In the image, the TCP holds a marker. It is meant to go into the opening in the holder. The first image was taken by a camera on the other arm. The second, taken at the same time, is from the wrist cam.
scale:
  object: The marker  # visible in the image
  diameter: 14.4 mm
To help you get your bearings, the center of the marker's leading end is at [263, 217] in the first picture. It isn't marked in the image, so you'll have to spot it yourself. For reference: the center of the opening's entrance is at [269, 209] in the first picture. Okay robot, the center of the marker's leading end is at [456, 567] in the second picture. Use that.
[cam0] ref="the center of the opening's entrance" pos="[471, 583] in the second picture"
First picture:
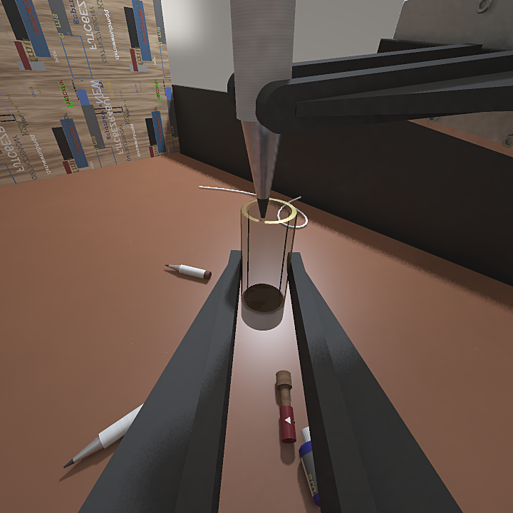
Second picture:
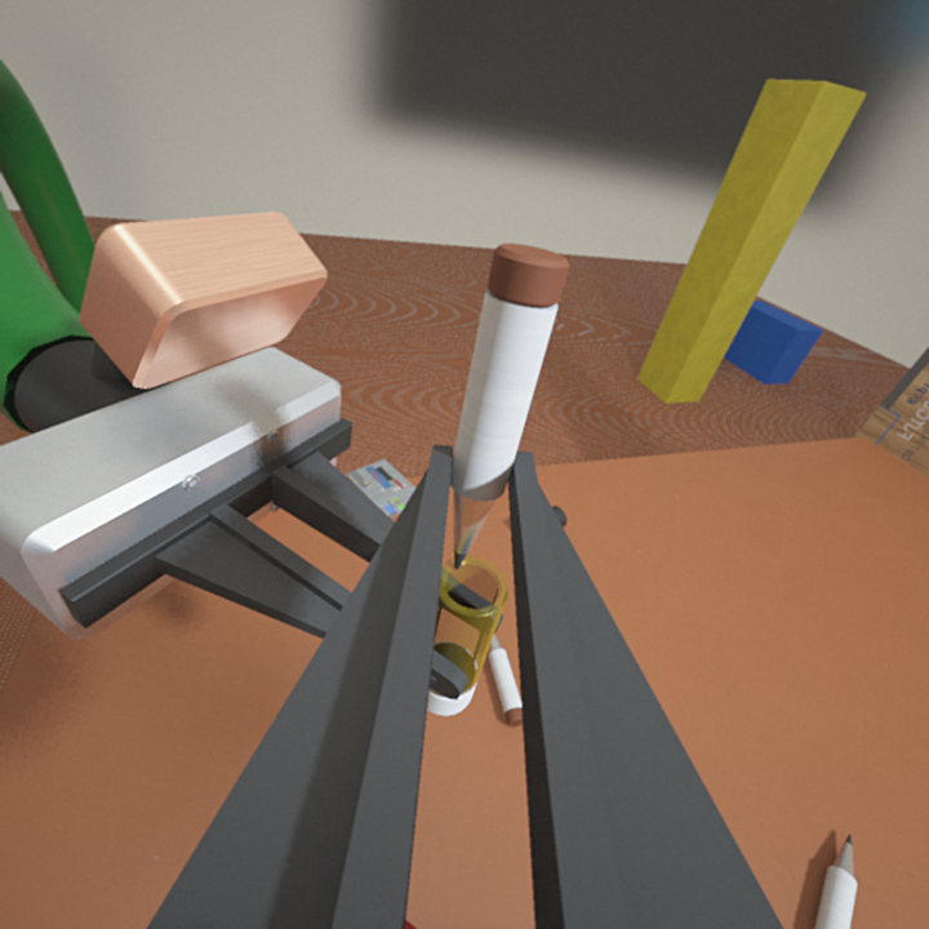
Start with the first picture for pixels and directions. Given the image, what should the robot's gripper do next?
Swing the marker's back end 3° right, pivoting on its leading end. Move the marker 0.0020 m right and 0.0063 m away from the camera. Then push it straight in.

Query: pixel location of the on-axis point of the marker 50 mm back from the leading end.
[262, 22]

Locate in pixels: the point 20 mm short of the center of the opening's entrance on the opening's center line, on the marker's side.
[273, 152]

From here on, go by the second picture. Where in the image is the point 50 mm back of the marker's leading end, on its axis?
[493, 417]

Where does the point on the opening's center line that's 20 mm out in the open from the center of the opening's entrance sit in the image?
[485, 534]

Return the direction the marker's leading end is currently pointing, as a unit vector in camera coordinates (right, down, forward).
[-0.16, 0.81, 0.56]

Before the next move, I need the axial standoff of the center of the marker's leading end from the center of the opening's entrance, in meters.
0.0002 m

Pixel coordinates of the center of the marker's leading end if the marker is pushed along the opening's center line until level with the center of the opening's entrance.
[456, 568]

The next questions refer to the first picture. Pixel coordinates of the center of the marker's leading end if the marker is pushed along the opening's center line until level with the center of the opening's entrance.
[263, 217]

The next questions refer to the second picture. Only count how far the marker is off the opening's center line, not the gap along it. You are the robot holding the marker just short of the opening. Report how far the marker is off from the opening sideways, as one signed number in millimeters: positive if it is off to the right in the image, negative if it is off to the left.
-5.3 mm
